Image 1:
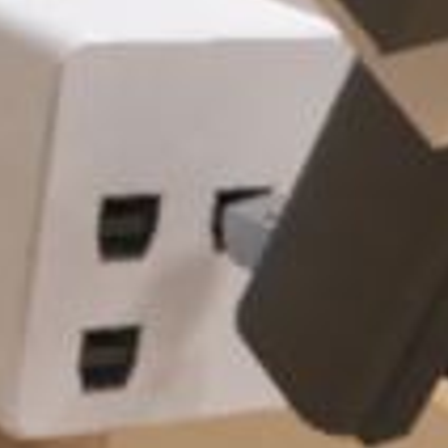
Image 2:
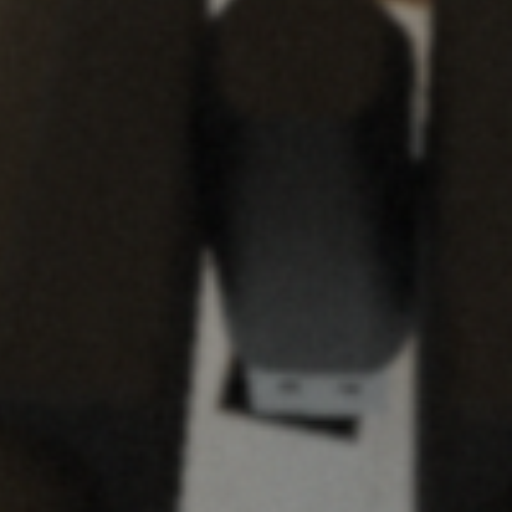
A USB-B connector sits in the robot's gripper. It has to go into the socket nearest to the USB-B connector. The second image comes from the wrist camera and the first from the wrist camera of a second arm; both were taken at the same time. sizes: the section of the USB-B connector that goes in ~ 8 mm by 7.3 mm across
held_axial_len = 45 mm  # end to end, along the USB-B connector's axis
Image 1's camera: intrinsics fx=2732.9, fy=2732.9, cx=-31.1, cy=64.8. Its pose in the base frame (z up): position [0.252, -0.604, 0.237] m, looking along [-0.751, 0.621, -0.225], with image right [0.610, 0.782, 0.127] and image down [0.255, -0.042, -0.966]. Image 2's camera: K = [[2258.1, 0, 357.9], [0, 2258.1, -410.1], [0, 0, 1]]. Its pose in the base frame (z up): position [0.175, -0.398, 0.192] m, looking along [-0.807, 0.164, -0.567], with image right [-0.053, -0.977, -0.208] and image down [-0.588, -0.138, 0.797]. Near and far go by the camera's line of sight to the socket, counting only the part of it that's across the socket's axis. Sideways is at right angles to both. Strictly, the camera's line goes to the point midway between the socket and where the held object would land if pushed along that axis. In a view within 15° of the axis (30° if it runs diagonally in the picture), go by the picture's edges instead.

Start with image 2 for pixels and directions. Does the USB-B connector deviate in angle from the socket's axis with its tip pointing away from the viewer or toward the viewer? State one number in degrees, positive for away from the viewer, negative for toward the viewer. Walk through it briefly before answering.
If it were straight, the USB-B connector would be seen about 16° from end-on
It's seen about 17° from end-on
Its tail end leans 17 - 16 = 1° away from the viewer, so its tip points toward the viewer
Answer: -1
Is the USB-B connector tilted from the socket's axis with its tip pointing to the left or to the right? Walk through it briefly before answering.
Tip at [324, 353]
30 mm back along its center line: [310, 170]
If it were straight, that would be at [331, 175]
The difference has a component of 20.7 px to the left
At about 19.92 px/mm, that's 20.7 / 19.92 = 1.0 mm
Its tail end leans asin(1.0 / 30) = 2° that way, so its tip points to the right
Answer: Right
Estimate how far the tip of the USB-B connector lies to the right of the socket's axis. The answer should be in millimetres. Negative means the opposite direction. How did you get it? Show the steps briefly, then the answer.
Tip at [324, 353], socket at [300, 361]
Gap along the axis ≈ 3.7 mm
Pushed straight in, it lands at [323, 371]
Its miss has a component of 23.9 px to the right
Scale that way ≈ 16.01 px/mm
Offset = 23.9 / 16.01 = 1.5 mm
Answer: +1.5
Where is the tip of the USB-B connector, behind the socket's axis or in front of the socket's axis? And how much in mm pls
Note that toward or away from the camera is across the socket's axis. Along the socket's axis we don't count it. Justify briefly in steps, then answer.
Image 2: tip at [324, 353], socket at [300, 361]
Image 1: tip at [249, 227], socket at [239, 219]
Let g be the gap along the axis, d the offset away from image 2's camera, and s the offset to the right in image 2
s ≈ 1.5 mm
In image 2 it looks 0.4 mm out along the axis: 0.28 g + 0.96 d - 0.02 s = 0.4
In image 1 it looks 1.4 mm out along the axis: 0.69 g + 0.4 d - 0.6 s = 1.4
Solving: g = 3.7 mm, d = -0.6 mm
Answer: 0.6 mm in front
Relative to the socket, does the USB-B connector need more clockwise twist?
Yes.
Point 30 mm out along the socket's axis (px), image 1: [410, 302]
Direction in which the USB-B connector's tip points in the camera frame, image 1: [-0.58, -0.26, 0.78]
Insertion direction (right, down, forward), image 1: [-0.55, -0.26, 0.80]
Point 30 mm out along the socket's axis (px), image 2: [301, 189]
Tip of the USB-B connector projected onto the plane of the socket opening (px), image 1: [229, 218]
